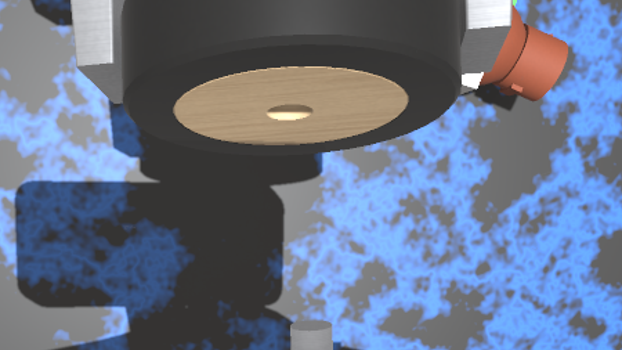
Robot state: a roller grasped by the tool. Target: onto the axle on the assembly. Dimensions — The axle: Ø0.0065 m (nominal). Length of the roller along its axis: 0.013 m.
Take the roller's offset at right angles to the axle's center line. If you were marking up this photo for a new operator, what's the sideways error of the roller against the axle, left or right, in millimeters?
Left, 1.9 mm

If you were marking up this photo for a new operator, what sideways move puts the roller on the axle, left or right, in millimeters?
Right, 1.9 mm

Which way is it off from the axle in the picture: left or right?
Left

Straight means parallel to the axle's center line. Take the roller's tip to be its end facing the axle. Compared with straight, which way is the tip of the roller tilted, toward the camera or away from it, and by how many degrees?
Toward the camera, 16.9°
